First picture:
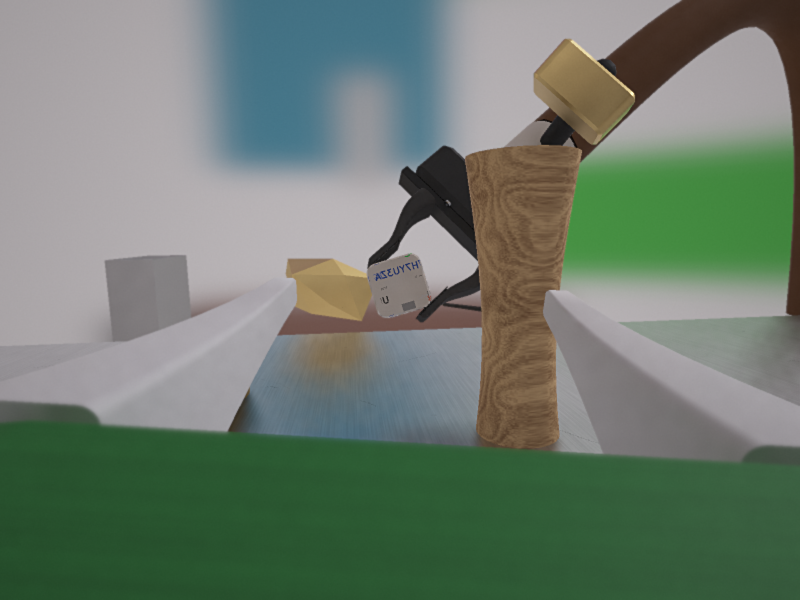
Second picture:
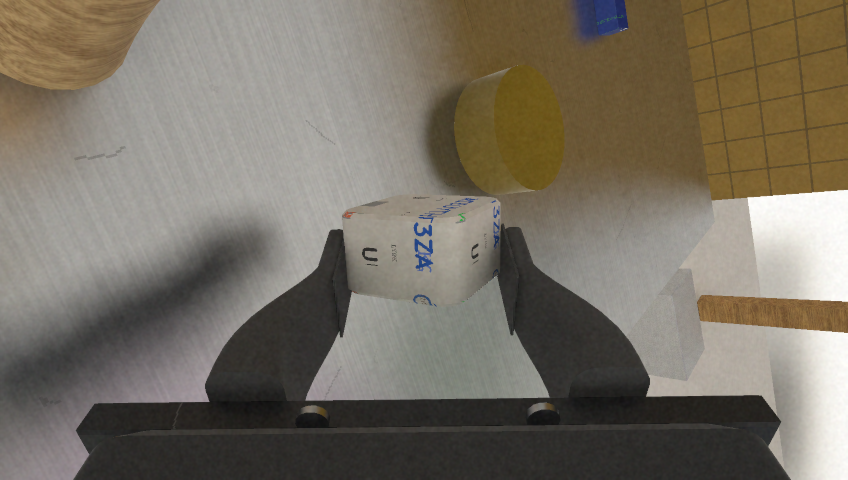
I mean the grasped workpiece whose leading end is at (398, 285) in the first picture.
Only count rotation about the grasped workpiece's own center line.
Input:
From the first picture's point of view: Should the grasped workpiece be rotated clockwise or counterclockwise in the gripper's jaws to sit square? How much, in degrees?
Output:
counterclockwise, 28°
